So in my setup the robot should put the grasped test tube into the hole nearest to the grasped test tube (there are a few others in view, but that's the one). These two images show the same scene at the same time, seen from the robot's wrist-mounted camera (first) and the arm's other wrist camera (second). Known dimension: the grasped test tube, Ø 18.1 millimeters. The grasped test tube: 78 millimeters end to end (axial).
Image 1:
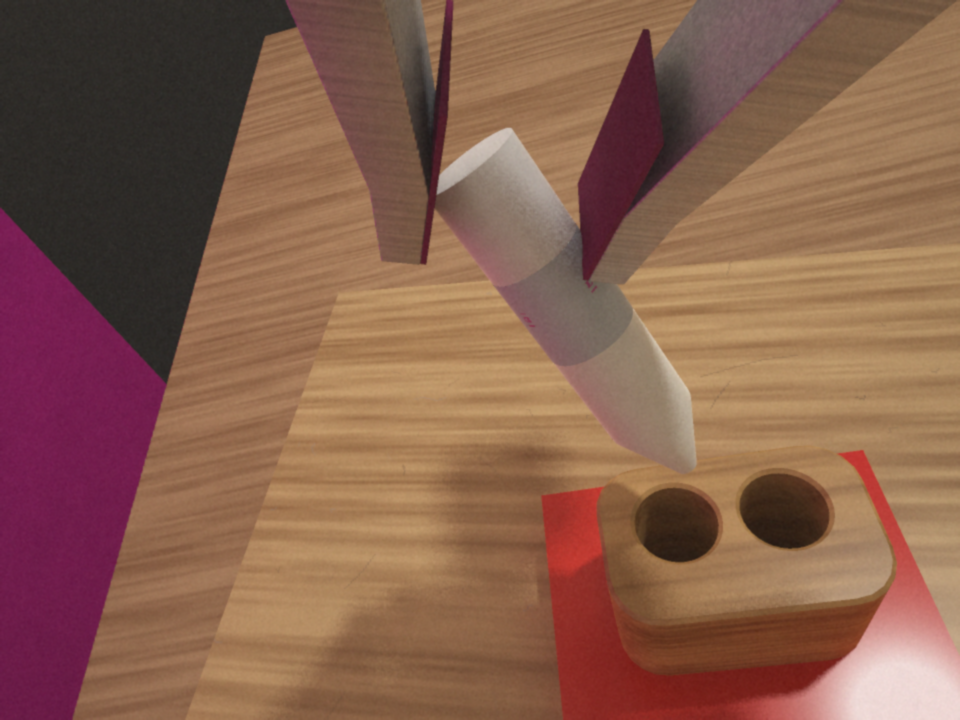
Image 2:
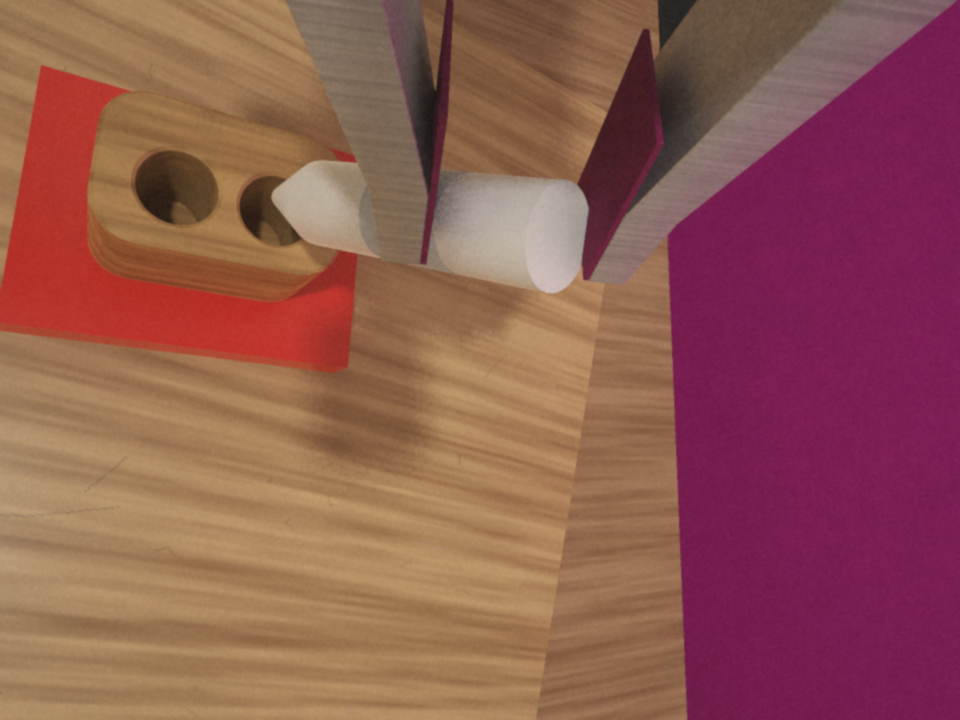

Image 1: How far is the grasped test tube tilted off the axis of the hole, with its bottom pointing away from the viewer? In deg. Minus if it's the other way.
-14
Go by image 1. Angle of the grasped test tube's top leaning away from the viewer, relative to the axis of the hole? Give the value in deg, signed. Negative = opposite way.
14
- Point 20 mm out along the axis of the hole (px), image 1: (674, 477)
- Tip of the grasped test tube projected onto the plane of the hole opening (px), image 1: (687, 505)
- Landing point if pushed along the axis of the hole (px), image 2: (263, 220)
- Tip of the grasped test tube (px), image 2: (280, 197)
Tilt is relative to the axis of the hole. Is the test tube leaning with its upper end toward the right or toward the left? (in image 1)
Its upper end is leaning toward the left.
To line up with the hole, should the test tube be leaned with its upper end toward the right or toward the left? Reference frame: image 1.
Its upper end should be leaned toward the right.
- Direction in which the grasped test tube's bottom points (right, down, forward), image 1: [0.59, 0.71, 0.40]
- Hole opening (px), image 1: (675, 521)
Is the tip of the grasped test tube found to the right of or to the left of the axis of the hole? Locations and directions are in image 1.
Right
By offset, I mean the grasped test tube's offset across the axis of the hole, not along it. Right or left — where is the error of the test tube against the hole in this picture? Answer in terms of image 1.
Right
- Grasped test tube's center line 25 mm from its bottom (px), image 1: (627, 383)
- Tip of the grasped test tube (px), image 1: (686, 465)
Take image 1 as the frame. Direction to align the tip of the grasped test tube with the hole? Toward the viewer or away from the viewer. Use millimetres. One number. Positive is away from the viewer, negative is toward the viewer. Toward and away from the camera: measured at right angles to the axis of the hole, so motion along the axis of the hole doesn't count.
-4.3
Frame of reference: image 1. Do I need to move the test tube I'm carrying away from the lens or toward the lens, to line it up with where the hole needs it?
I need to move it toward the lens.
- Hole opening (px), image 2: (277, 209)
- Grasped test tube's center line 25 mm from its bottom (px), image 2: (348, 207)
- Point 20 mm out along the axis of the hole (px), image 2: (298, 182)
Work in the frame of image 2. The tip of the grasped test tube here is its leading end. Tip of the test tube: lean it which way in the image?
Right
